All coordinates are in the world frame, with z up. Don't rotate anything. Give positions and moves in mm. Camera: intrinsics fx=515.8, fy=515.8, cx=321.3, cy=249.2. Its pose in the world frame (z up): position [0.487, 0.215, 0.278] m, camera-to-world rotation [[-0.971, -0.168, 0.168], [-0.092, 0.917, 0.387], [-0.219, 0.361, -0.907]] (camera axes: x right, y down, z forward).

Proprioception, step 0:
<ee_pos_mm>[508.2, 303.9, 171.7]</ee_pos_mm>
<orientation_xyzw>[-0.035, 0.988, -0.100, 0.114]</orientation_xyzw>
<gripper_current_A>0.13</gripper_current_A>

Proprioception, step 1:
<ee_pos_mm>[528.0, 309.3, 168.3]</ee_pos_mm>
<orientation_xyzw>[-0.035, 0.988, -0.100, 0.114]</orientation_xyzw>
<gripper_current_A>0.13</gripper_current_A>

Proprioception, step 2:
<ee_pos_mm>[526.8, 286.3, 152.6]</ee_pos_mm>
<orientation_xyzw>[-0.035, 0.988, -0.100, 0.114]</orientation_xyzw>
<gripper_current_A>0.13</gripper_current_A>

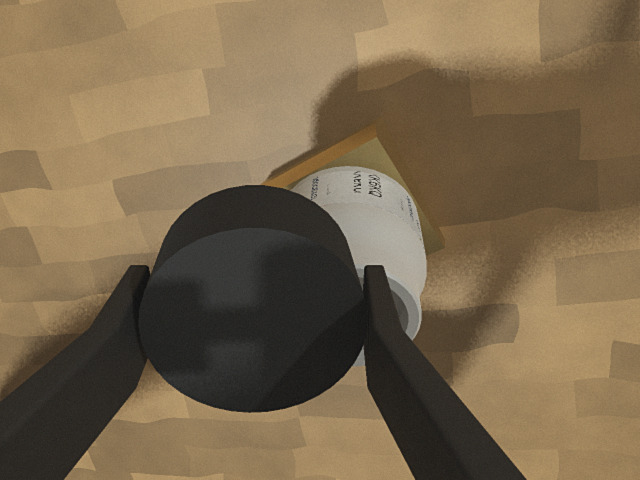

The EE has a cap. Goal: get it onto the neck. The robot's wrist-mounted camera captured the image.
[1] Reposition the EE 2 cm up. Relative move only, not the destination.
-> [0.0, 0.0, 20.0]

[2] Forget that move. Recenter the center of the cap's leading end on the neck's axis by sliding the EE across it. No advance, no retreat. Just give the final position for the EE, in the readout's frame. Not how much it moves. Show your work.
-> Now at [526.8, 286.3, 152.6]
Move by [-29.0, 30.5, -14.9]
x: 526.8 - 29.0 = 497.8
y: 286.3 + 30.5 = 316.8
z: 152.6 - 14.9 = 137.7
So: [497.8, 316.8, 137.7]

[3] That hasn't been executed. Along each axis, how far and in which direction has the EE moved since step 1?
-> [-1.2, -23.0, -15.7]
